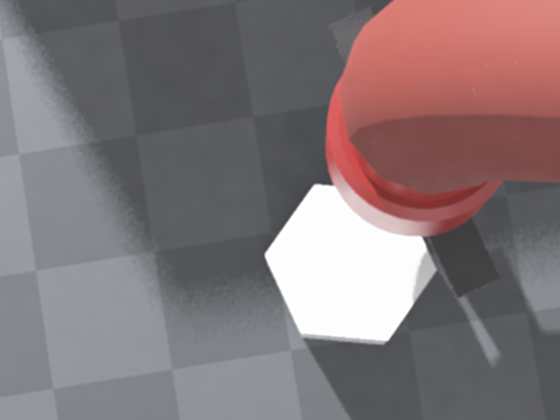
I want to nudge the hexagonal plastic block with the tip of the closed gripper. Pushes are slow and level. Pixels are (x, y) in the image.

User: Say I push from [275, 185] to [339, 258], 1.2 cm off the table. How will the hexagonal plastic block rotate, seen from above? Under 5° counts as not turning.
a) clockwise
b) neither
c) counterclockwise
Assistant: b
